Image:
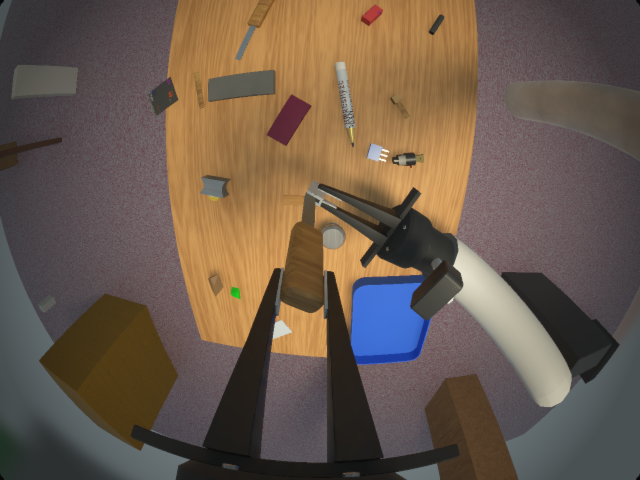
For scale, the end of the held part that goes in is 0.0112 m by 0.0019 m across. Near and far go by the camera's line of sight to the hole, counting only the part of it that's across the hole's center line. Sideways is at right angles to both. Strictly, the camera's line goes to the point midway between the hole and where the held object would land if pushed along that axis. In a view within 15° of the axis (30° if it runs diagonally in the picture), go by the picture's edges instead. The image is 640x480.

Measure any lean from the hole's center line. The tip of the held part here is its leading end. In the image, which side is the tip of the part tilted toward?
Left
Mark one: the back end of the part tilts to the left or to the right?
right
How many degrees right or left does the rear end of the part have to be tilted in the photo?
8° left.
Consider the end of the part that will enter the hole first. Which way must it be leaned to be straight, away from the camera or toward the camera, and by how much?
Away from the camera, 5°
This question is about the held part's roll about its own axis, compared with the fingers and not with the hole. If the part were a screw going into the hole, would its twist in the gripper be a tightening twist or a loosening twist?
It would be a tightening twist of 27 degrees.
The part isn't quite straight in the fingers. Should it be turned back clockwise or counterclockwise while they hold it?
It should be turned back counterclockwise, 27 degrees.
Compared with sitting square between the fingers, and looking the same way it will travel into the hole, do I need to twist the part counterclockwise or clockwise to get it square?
counterclockwise
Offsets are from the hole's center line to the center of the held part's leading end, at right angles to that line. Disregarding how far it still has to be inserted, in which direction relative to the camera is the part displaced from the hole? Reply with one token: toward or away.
toward
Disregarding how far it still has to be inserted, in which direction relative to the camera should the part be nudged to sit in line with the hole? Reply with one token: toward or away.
away
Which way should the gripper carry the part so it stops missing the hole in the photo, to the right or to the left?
It should carry it to the right.
